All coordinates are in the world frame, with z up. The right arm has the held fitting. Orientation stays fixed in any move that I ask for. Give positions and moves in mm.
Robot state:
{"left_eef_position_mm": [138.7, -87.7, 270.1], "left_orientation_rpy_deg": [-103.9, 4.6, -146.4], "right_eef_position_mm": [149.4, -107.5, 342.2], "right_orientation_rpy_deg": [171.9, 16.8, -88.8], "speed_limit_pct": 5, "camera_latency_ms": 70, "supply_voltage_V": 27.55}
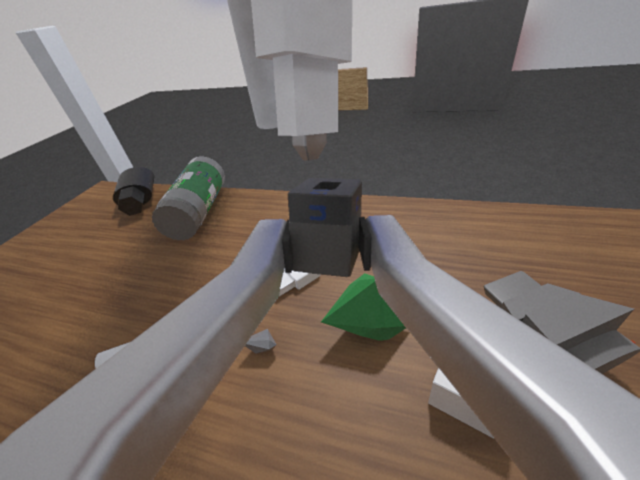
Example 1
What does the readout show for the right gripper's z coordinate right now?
342.2

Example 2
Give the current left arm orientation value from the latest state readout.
[-103.9, 4.6, -146.4]
